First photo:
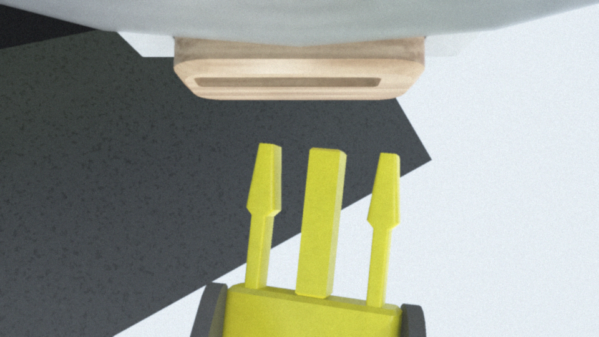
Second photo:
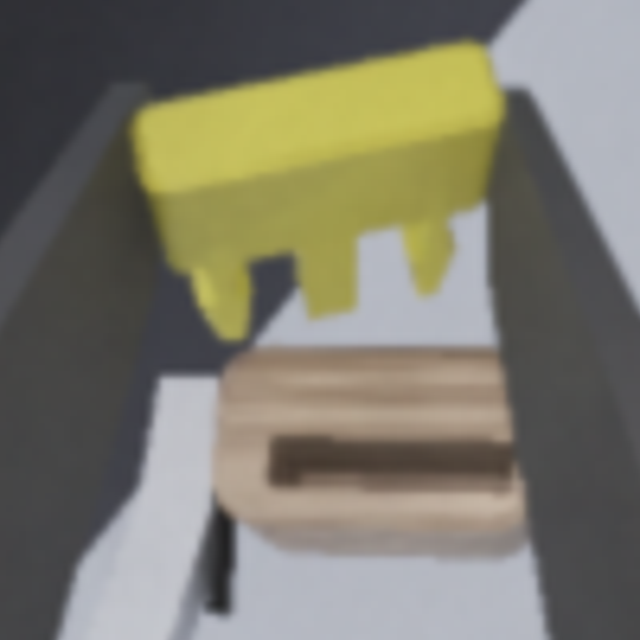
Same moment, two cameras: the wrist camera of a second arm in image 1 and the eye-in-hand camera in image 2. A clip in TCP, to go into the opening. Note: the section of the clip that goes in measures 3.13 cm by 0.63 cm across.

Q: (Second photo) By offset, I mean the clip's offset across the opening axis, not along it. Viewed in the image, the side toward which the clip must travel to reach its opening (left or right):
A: Right
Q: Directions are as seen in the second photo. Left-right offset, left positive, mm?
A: 7.2 mm
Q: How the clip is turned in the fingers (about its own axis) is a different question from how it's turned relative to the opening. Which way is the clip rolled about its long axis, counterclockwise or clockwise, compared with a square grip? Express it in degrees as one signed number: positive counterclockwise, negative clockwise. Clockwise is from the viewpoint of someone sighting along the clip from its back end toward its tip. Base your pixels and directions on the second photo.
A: 13
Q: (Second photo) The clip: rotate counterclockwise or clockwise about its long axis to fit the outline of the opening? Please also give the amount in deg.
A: Clockwise, 15°
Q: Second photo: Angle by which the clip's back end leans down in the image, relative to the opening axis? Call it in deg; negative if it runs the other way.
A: -3
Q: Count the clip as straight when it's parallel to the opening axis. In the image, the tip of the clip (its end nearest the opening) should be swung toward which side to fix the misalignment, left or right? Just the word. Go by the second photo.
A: right
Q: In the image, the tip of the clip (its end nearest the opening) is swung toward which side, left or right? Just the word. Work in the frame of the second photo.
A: left
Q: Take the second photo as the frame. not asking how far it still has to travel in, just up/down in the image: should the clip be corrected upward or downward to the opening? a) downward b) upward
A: a
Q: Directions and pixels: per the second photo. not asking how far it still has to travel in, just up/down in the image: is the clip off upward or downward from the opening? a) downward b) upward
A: b
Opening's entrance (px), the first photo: [287, 82]
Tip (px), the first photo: [328, 150]
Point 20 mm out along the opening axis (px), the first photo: [287, 197]
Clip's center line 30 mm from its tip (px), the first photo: [313, 297]
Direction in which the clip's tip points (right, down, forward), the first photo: [0.10, -0.99, 0.05]
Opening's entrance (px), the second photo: [390, 464]
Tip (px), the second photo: [327, 294]
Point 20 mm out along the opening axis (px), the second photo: [376, 434]
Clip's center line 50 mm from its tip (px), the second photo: [319, 126]
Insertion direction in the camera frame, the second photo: [0.10, 0.36, 0.93]
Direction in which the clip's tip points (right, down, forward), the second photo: [0.00, 0.41, 0.91]
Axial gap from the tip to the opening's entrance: 9.2 mm
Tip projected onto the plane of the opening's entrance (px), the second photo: [335, 314]
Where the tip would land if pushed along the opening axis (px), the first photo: [328, 105]
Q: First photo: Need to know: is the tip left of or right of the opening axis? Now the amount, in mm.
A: Right, 7.6 mm
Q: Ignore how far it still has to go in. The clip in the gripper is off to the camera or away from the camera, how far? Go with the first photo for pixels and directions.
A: Away from the camera, 19.9 mm.
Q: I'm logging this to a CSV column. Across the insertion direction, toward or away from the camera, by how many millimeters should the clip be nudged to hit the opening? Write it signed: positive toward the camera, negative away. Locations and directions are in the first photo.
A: 19.9
